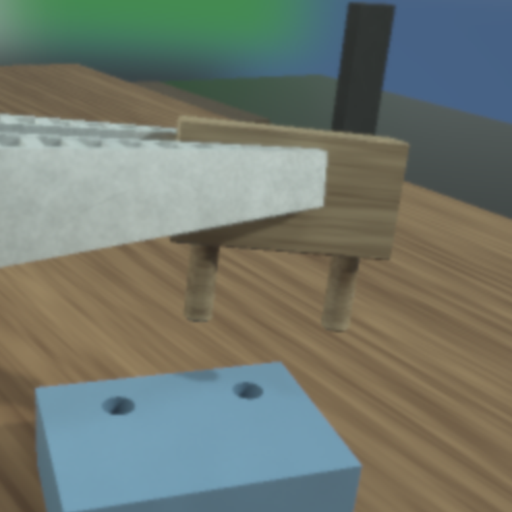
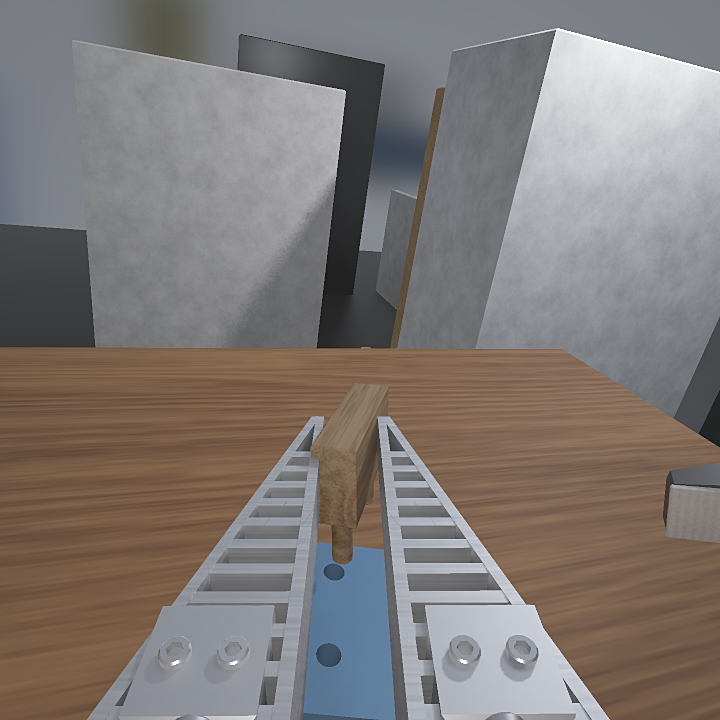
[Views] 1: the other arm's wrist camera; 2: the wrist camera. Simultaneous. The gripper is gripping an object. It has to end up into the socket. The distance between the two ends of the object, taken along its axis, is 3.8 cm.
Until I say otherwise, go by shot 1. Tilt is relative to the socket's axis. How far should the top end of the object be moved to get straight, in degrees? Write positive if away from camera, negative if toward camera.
-9°
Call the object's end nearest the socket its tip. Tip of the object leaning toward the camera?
Yes
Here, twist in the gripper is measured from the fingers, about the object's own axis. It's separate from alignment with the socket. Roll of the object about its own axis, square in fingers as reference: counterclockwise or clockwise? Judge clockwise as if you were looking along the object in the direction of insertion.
Clockwise
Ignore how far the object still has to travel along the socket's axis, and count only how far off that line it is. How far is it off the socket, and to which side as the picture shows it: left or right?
14.8 mm to the right
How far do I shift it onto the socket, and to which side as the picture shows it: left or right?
14.8 mm to the left
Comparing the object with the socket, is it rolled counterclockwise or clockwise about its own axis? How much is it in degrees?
Clockwise, 14 degrees
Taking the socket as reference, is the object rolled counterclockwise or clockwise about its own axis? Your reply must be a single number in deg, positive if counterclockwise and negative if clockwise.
-14
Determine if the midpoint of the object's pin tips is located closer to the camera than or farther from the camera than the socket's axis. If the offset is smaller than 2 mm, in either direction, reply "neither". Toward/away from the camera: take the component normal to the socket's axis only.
neither
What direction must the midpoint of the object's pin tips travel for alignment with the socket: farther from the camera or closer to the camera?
Closer
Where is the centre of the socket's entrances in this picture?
[185, 398]
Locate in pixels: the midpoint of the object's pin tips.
[266, 323]
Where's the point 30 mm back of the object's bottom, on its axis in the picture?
[286, 170]
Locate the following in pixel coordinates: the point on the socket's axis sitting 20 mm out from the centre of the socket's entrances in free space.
[191, 309]
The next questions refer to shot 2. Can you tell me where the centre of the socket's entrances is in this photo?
[331, 609]
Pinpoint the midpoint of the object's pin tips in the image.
[354, 527]
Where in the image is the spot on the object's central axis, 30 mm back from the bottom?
[354, 436]
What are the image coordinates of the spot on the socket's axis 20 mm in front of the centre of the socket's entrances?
[340, 556]
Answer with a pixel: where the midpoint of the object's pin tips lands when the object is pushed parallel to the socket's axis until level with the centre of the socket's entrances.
[347, 571]
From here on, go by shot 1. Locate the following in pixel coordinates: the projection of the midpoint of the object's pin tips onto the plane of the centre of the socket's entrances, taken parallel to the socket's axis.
[258, 400]
